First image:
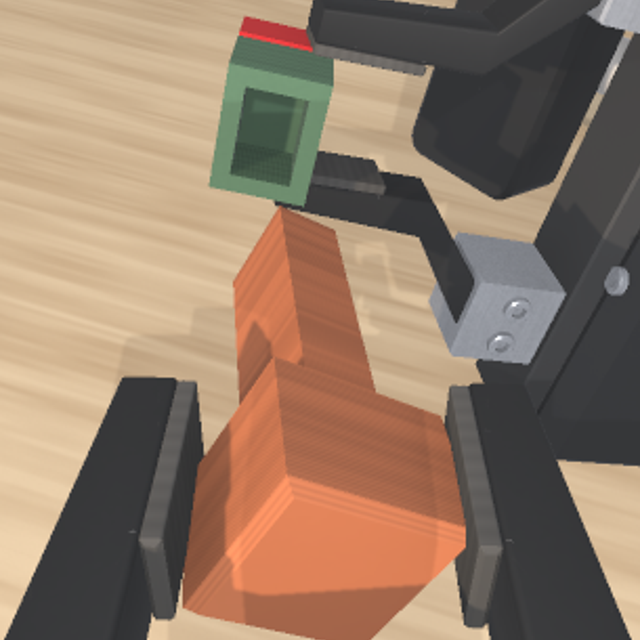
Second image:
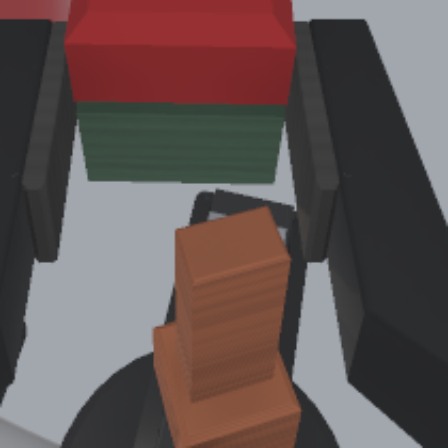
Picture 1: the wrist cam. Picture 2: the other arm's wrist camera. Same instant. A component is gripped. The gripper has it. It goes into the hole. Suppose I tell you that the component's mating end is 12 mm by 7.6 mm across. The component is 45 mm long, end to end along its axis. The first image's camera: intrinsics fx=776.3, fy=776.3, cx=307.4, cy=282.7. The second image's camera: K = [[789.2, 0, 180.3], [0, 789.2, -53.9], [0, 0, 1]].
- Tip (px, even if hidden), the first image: (282, 253)
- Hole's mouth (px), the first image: (268, 138)
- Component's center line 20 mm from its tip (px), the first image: (298, 362)
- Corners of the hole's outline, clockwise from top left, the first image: (245, 86), (309, 100), (289, 186), (229, 174)
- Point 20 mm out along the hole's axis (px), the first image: (256, 208)
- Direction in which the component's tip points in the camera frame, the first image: [-0.11, -0.59, 0.80]
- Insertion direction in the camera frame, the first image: [0.03, -0.56, 0.83]
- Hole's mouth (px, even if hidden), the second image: (182, 121)
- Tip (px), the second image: (232, 241)
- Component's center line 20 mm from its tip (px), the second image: (226, 326)
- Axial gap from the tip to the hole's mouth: 19.1 mm
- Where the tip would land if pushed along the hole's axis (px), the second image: (239, 159)
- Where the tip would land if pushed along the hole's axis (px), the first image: (289, 182)
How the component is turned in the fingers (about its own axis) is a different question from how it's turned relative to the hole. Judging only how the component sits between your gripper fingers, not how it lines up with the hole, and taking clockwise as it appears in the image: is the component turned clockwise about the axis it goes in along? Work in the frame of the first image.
Yes
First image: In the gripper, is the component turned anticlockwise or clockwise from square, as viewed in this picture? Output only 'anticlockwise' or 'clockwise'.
clockwise
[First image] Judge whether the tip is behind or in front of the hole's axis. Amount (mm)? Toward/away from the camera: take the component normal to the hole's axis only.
6.2 mm behind
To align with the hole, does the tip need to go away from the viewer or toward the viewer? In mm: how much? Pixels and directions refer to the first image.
6.2 mm toward
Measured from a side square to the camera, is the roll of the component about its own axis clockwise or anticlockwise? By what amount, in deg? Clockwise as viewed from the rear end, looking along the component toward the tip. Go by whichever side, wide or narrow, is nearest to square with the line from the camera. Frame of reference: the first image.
36 degrees clockwise
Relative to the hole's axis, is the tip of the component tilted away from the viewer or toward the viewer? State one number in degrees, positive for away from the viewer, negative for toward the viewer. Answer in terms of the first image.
-1
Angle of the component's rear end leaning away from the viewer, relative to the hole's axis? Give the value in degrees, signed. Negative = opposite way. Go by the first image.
+1
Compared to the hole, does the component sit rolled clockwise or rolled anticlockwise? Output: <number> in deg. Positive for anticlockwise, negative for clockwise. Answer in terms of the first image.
-18
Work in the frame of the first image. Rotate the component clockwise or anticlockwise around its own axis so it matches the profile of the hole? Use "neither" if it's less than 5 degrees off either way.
Anticlockwise
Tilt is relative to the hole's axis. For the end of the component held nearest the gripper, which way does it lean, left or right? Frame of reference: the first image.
right
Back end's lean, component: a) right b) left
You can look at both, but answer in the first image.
a
